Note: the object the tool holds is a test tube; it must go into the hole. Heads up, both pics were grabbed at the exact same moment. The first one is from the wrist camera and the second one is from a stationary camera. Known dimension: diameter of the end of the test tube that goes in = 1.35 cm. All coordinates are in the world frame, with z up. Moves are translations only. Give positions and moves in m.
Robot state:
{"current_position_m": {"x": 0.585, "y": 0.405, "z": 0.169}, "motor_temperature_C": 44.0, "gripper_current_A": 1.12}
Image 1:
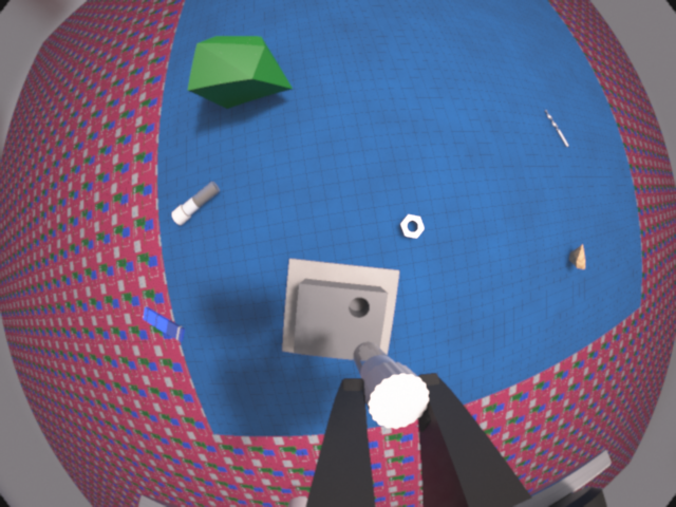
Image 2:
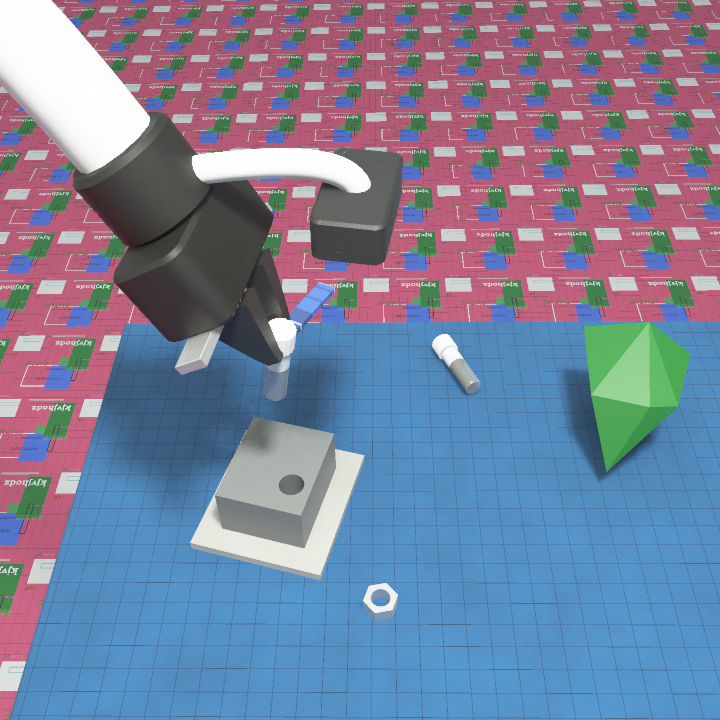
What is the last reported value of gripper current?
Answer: 1.12 A
